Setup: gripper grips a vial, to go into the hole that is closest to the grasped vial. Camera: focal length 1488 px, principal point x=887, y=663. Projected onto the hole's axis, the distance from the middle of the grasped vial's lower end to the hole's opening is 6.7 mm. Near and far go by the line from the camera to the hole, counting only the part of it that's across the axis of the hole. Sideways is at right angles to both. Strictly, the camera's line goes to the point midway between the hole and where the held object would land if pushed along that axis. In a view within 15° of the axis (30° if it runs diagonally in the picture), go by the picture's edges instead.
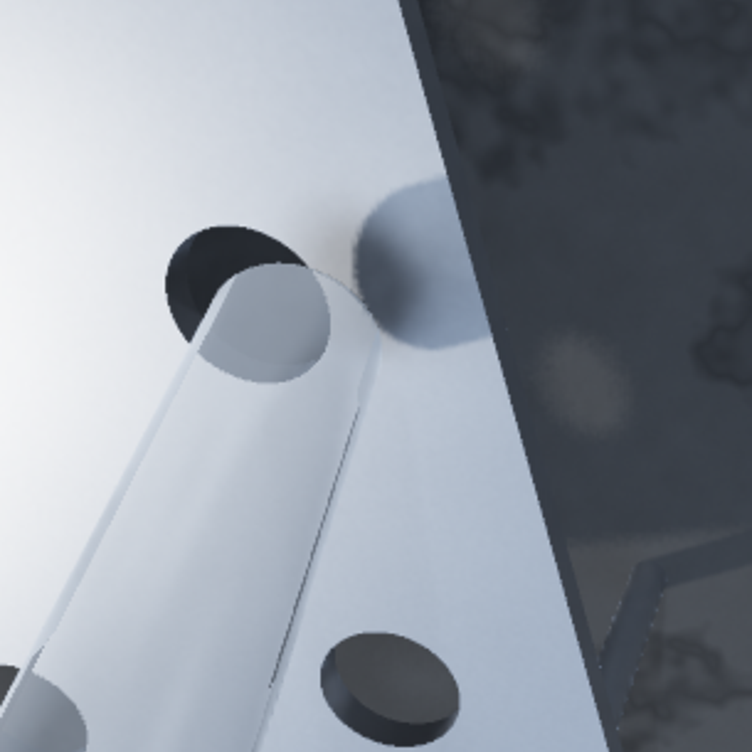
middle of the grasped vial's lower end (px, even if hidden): x=298, y=335
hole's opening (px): x=248, y=306
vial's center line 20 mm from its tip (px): x=248, y=457
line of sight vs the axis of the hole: 31.9°
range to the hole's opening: 15.1 cm
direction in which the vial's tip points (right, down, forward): [-0.11, -0.64, 0.76]
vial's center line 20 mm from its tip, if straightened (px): x=199, y=432
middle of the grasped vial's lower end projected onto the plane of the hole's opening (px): x=326, y=307
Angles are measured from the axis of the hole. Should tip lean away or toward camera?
toward
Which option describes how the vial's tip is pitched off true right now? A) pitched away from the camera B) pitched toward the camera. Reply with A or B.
A
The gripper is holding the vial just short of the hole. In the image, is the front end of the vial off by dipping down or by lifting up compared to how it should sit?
up
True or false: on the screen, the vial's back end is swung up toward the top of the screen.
False
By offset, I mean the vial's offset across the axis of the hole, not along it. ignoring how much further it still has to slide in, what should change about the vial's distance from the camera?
make it farther
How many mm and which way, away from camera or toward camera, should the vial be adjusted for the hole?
5.6 mm away from the camera.
